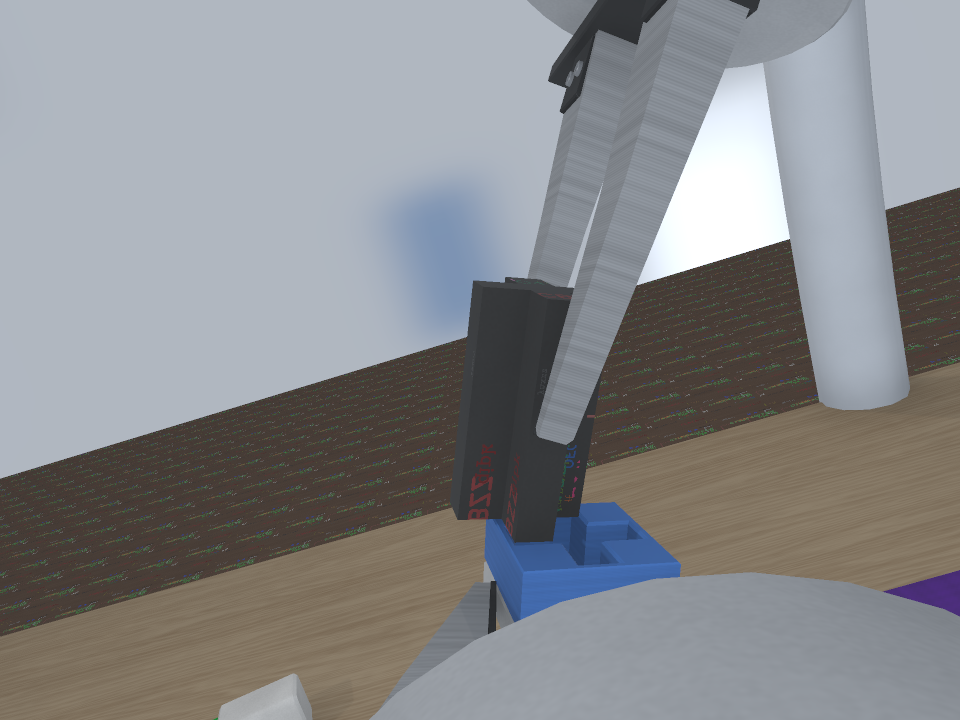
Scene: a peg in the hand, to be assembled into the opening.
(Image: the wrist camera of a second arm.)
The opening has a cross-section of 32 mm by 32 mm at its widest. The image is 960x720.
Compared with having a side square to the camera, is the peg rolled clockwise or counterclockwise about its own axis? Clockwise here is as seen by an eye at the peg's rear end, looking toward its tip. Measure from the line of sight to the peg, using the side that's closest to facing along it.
Counterclockwise
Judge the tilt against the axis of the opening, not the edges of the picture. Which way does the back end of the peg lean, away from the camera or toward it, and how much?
Toward the camera, 4.7 degrees.
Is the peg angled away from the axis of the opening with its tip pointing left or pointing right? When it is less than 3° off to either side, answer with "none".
Left
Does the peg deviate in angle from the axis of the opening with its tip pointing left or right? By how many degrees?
Left, 4.4°
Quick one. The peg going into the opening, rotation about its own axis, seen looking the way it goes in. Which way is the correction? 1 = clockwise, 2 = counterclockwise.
1
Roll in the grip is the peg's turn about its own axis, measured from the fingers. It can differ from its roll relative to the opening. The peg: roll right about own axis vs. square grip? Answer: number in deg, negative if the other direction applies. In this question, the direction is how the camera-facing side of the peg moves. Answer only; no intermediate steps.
6.4
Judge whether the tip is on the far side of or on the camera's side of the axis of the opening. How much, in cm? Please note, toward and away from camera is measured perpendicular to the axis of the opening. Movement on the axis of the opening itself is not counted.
Far side, 0.62 cm
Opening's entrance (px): [575, 532]
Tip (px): [514, 509]
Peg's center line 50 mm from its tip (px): [539, 317]
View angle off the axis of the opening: 66.7°
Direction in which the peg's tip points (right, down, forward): [-0.11, 0.96, 0.25]
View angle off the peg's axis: 63.3°
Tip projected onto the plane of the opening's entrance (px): [513, 516]
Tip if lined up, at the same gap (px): [575, 524]
